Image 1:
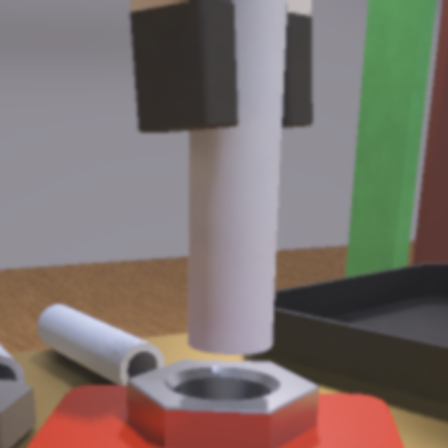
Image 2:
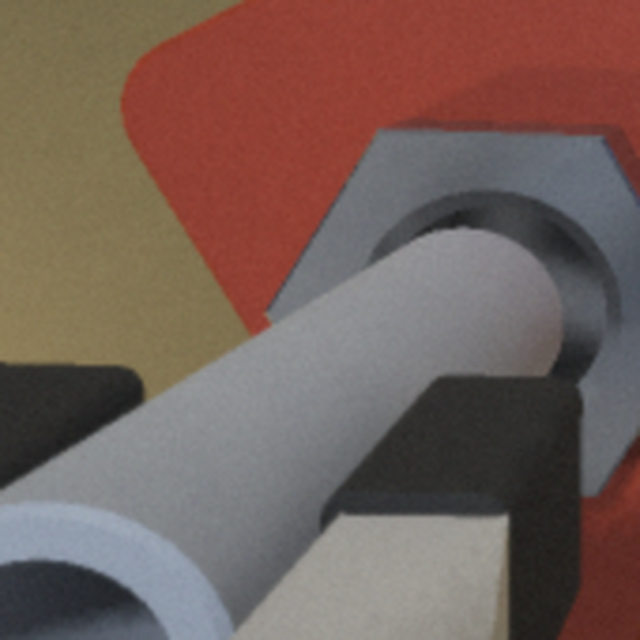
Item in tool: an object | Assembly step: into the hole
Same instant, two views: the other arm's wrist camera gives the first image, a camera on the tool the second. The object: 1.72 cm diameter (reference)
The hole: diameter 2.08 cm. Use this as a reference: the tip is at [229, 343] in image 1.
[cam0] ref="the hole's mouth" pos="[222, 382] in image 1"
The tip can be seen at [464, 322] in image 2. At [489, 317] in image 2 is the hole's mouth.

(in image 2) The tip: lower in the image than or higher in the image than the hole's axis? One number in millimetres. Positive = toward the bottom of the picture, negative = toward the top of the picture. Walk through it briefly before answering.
Tip at [464, 322], hole at [489, 317]
Gap along the axis ≈ 8.5 mm
Pushed straight in, it lands at [490, 301]
Its miss has a component of 15.8 px toward the top of the picture
Scale that way ≈ 10.36 px/mm
Offset = 15.8 / 10.36 = 1.5 mm
Final answer: -1.5
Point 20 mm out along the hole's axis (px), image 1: [225, 285]
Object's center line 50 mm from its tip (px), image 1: [236, 70]
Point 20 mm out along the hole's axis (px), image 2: [424, 373]
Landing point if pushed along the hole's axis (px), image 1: [228, 384]
